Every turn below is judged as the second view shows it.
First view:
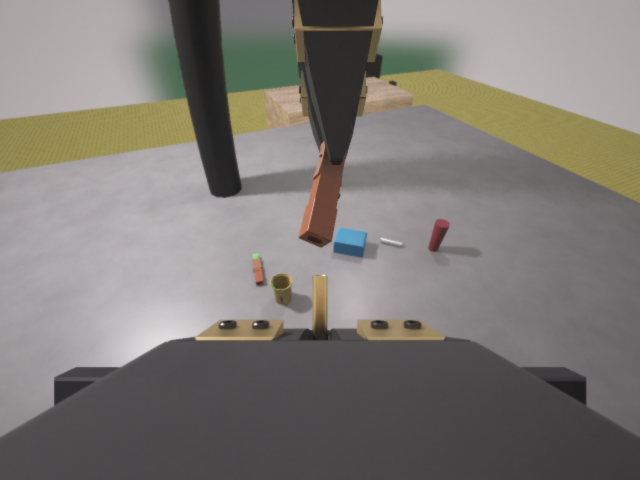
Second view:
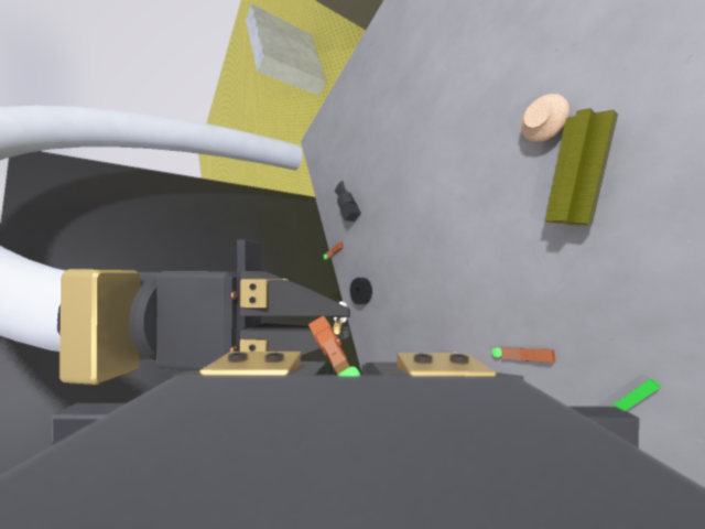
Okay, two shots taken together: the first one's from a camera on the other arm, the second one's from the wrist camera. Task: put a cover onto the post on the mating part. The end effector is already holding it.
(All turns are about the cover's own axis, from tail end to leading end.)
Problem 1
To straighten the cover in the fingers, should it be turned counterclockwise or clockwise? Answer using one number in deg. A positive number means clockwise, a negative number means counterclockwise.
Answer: 27

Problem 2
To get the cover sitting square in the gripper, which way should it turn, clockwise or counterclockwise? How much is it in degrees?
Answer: Clockwise, 27°
